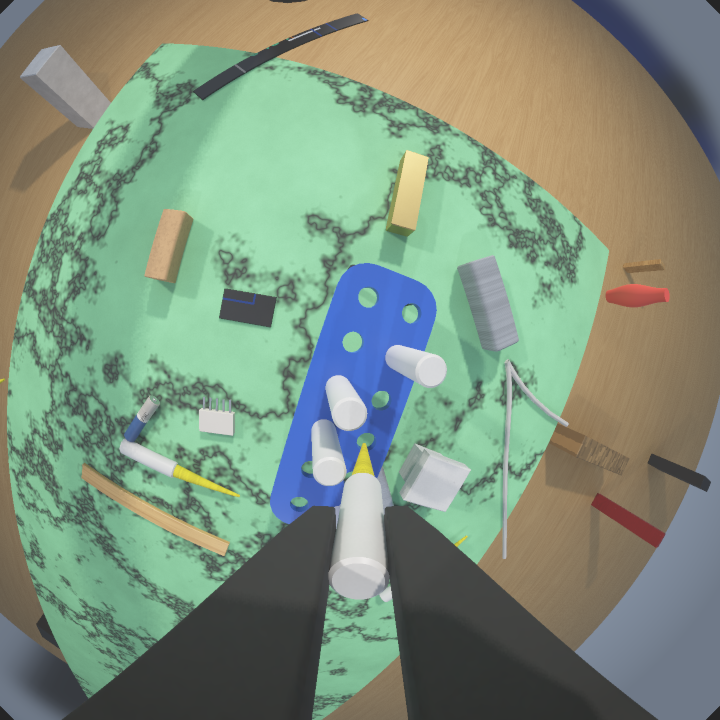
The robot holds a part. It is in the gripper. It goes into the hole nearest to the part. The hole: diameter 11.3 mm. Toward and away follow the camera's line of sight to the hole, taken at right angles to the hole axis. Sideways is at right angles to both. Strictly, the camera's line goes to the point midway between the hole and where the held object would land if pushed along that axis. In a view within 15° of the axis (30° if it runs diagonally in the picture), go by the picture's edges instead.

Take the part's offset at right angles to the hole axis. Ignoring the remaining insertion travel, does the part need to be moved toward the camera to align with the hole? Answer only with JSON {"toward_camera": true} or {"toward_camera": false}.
{"toward_camera": false}
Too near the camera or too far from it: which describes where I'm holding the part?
Too near the camera.
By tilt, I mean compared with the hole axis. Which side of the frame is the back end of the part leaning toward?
Left
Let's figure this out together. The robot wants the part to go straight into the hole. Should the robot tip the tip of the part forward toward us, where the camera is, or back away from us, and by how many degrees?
Forward toward us, 9 degrees.
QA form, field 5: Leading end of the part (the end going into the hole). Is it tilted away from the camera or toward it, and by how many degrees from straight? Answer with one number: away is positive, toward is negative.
9°
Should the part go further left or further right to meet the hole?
right
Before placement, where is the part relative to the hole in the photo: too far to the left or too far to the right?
It's too far to the left.
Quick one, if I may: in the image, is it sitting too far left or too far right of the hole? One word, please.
left
